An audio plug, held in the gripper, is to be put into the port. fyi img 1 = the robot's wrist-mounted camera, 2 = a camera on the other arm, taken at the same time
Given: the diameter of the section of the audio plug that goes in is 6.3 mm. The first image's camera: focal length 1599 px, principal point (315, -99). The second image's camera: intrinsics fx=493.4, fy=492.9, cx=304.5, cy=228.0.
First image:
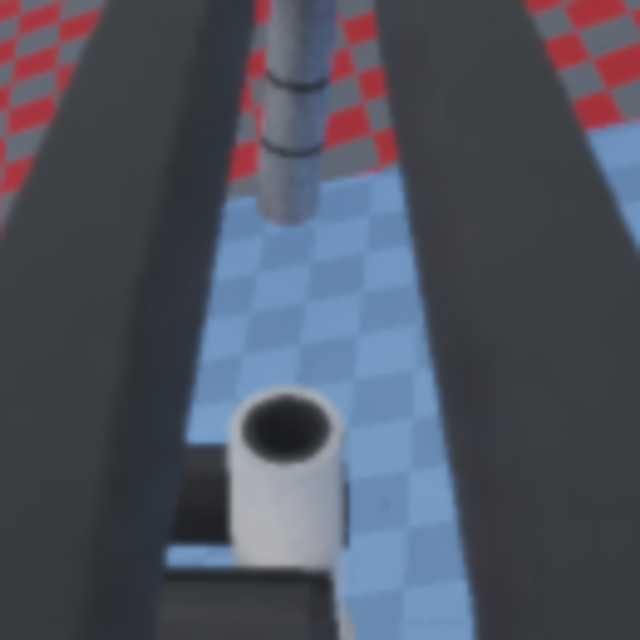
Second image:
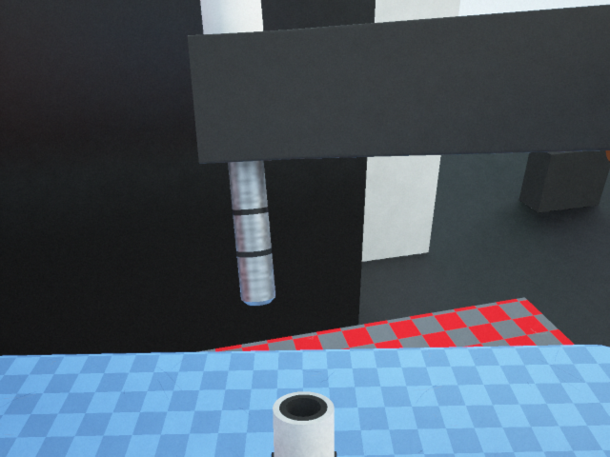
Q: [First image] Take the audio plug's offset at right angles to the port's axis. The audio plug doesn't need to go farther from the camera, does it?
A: No, it doesn't.

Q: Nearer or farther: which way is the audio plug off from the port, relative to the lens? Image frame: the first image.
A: Farther

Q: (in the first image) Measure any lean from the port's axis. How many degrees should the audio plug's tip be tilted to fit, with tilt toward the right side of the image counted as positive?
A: 5°

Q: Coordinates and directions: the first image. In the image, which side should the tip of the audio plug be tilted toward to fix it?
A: Right

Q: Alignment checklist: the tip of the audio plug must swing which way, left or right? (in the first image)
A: right

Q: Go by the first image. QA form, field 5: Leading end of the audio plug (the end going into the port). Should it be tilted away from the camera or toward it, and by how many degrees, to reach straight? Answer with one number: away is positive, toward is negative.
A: 3°
